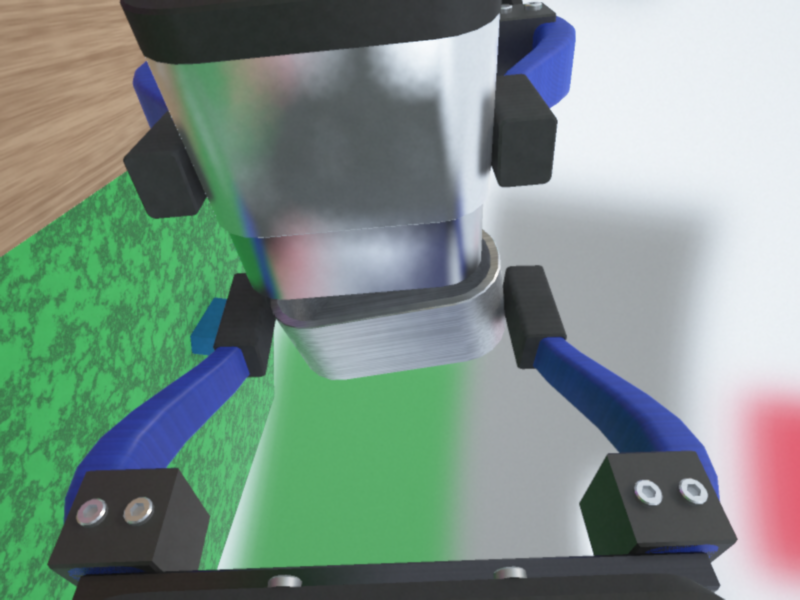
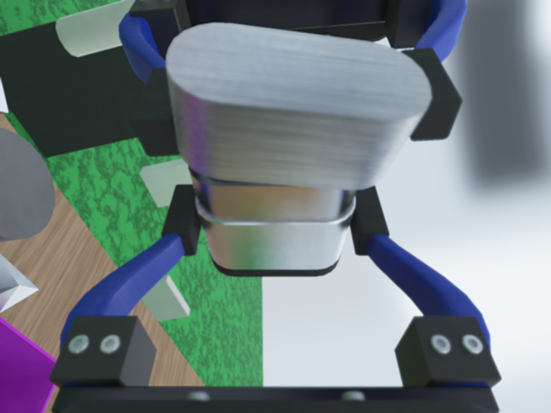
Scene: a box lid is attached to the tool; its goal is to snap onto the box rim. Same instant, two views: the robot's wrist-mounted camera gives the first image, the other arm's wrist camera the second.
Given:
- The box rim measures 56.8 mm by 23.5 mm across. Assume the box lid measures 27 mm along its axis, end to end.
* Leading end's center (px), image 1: [380, 272]
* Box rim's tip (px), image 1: [364, 258]
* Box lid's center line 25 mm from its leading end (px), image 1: [400, 325]
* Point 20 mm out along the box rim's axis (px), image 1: [374, 311]
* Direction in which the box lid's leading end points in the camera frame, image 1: [-0.21, -0.60, -0.77]
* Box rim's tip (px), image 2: [275, 158]
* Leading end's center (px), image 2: [285, 146]
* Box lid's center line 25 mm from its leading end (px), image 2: [301, 75]
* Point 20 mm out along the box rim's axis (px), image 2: [275, 108]
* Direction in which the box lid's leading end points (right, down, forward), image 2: [-0.13, 0.53, 0.84]
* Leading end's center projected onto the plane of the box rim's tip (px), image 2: [284, 167]
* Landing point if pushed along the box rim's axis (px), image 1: [376, 245]
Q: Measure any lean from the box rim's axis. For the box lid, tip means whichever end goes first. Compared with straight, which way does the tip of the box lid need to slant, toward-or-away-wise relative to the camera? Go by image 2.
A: Toward the camera
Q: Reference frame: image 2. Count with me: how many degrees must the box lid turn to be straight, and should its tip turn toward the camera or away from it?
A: 4.0 degrees, toward the camera.
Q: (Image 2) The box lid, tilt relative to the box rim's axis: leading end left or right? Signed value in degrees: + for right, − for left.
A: -7.6
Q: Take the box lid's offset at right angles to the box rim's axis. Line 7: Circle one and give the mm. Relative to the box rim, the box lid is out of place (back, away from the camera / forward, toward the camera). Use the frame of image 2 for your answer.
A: Forward, toward the camera, 4.1 mm
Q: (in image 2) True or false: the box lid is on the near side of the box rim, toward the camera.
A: True
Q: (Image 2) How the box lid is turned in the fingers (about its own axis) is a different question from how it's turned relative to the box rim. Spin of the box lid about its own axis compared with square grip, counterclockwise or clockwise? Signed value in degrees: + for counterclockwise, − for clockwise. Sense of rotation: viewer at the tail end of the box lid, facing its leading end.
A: -0.7
